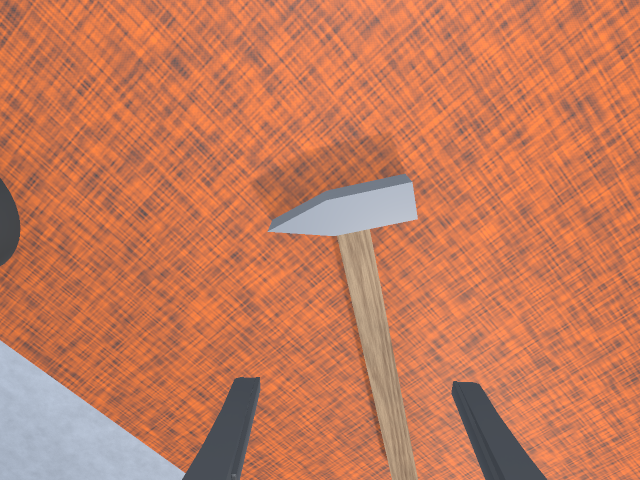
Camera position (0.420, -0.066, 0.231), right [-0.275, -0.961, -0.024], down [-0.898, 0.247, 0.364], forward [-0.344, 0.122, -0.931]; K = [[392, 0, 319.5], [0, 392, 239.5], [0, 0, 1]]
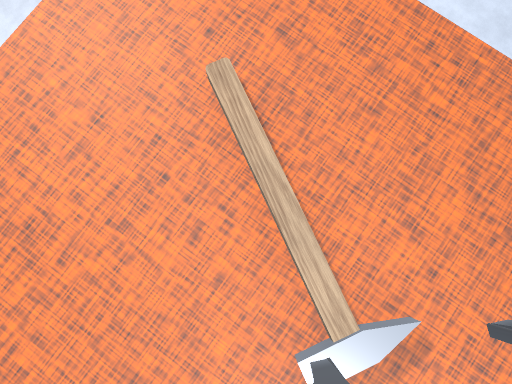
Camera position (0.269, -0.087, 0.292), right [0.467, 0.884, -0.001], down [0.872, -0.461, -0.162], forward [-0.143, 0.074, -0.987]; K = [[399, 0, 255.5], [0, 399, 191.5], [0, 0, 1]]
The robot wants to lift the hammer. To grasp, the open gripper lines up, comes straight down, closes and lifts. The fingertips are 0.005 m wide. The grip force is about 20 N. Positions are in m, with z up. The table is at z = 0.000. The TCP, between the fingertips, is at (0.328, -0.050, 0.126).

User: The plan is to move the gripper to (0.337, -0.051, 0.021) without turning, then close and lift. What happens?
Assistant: The fingers miss it, and close on air.
